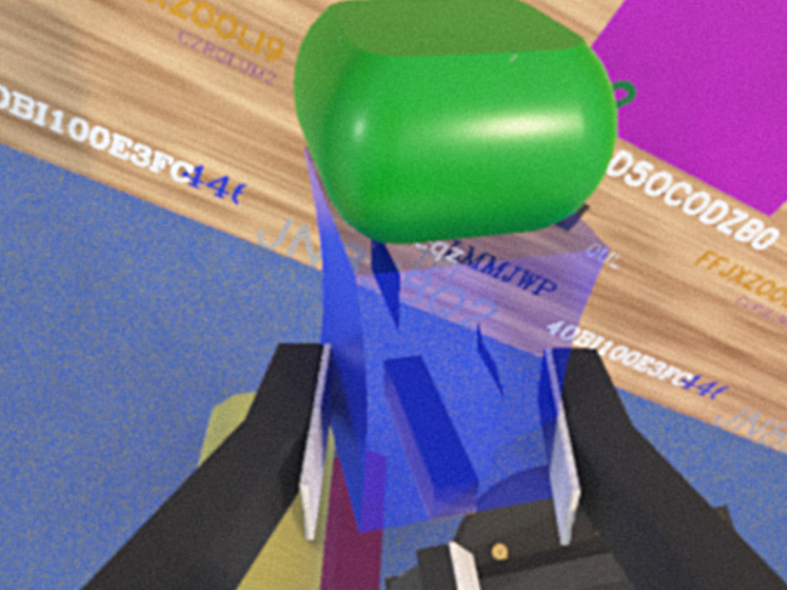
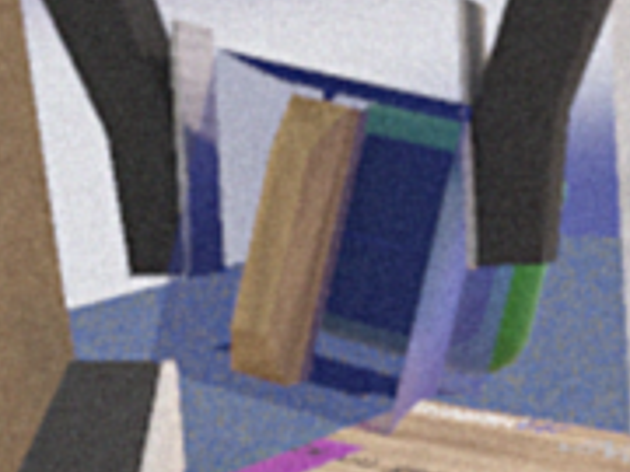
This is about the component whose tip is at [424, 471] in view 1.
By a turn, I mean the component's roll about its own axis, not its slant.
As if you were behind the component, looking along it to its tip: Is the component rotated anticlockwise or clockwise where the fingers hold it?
anticlockwise
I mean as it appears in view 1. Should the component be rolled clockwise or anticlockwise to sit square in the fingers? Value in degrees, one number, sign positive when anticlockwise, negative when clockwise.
-16
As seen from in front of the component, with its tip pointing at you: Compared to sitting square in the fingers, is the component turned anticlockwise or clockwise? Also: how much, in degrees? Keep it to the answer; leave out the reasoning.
clockwise, 16°
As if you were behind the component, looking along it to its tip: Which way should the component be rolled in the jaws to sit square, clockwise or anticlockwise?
clockwise
